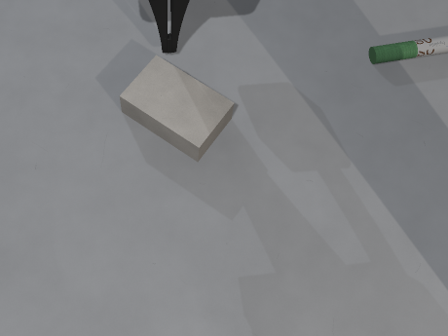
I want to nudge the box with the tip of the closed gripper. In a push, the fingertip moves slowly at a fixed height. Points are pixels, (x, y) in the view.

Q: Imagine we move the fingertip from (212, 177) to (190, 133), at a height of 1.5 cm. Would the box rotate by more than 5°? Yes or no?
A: No
